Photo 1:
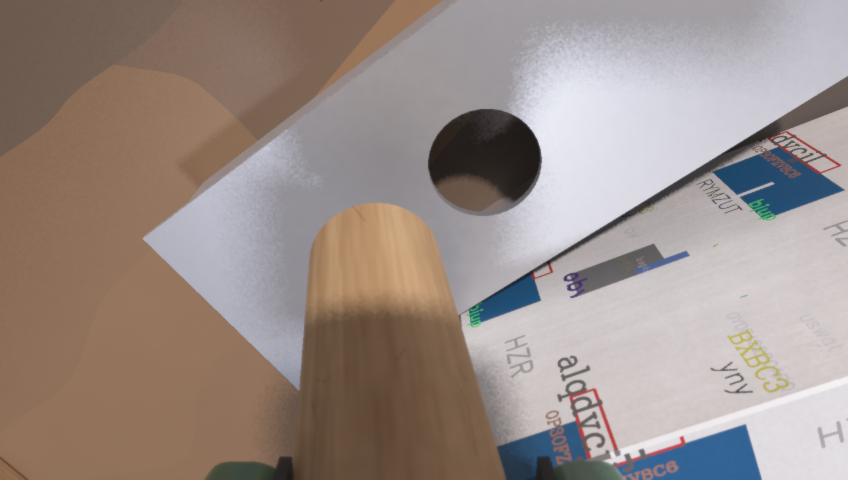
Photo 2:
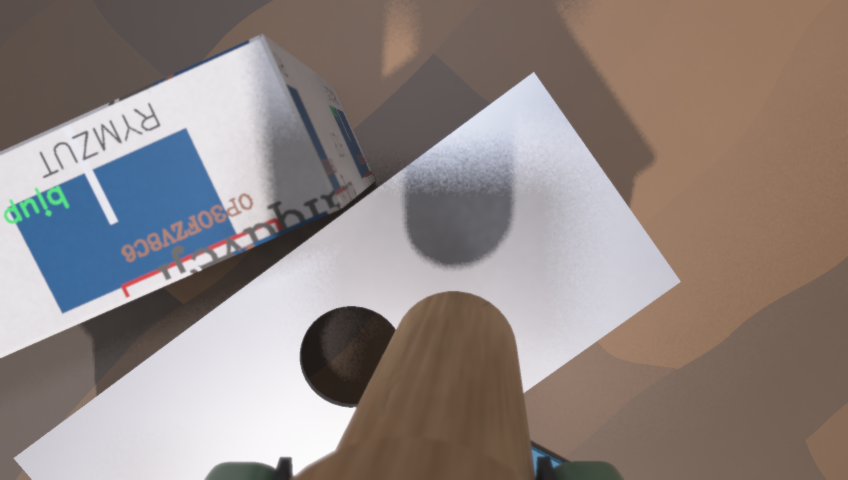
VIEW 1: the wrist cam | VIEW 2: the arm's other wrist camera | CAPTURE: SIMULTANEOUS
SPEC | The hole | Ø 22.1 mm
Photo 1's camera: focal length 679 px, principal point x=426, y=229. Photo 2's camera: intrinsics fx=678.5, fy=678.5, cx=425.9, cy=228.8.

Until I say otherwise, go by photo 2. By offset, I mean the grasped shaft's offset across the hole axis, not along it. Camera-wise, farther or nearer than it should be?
Nearer

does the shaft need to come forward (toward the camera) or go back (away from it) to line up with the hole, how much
back, 10.1 mm

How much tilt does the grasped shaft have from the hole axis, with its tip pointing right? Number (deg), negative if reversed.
+6.0

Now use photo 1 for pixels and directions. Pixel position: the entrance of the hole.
x=484, y=164

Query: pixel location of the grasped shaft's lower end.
x=374, y=256

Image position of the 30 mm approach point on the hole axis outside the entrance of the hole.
x=502, y=232

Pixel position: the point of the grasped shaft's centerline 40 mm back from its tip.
x=391, y=418

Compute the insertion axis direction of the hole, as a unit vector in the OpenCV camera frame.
[-0.01, -0.44, 0.90]

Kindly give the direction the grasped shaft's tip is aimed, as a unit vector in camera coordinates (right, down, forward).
[-0.12, -0.43, 0.89]

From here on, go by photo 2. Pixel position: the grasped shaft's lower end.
x=455, y=348

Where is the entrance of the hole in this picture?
x=352, y=357

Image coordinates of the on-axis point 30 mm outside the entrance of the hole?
x=335, y=412

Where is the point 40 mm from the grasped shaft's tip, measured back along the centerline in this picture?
x=438, y=447

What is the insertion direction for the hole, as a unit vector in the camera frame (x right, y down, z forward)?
[-0.01, -0.12, 0.99]

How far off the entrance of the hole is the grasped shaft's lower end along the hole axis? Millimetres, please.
22.0 mm

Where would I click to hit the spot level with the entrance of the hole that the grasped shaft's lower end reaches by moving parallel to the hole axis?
x=449, y=317

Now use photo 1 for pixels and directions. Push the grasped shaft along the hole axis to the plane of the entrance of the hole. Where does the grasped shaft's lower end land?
x=380, y=204
